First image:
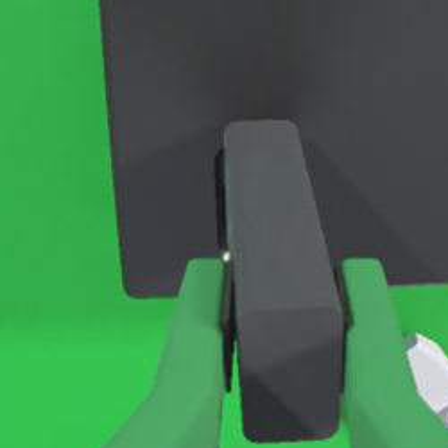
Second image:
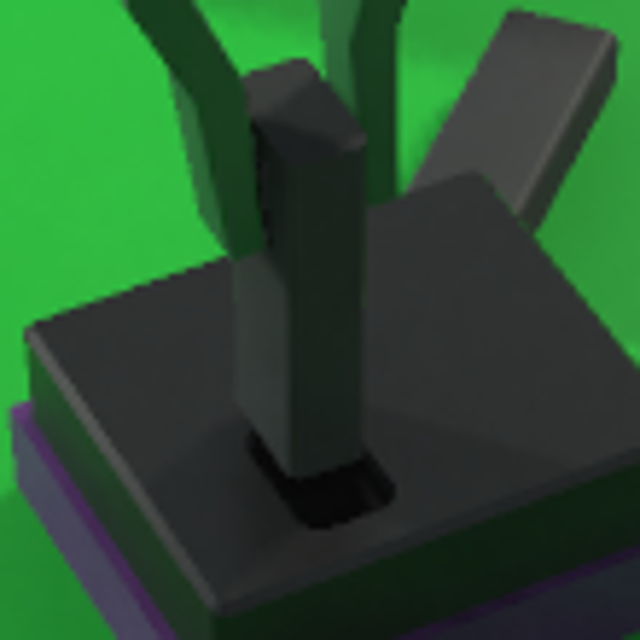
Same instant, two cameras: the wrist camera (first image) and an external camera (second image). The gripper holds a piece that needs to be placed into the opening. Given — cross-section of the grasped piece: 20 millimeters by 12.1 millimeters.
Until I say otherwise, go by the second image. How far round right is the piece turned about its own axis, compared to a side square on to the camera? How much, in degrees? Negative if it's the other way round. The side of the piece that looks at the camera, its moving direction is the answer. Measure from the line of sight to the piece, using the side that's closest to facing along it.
25
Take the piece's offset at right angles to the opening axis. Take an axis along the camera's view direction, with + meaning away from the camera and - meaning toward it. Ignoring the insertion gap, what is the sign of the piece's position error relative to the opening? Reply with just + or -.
+
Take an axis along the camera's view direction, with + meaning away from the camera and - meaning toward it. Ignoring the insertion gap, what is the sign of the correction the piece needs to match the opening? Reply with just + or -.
-
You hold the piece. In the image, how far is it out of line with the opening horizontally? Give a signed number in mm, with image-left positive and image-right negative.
+3 mm
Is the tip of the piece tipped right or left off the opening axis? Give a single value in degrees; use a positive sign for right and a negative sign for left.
-1
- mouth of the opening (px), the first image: (260, 204)
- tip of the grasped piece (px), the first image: (261, 175)
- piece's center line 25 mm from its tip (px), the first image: (271, 246)
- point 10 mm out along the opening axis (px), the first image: (263, 230)
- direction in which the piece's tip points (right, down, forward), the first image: [-0.08, -0.41, 0.91]
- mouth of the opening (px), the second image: (320, 467)
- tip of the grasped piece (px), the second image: (299, 423)
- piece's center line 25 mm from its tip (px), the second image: (298, 294)
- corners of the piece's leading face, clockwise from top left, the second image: (230, 392), (307, 366), (368, 455), (291, 482)
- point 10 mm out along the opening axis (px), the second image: (318, 416)
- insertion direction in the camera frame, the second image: [-0.02, 0.67, 0.74]
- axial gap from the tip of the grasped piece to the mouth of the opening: 3 mm
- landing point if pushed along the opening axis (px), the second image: (300, 437)
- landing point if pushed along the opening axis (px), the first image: (260, 169)
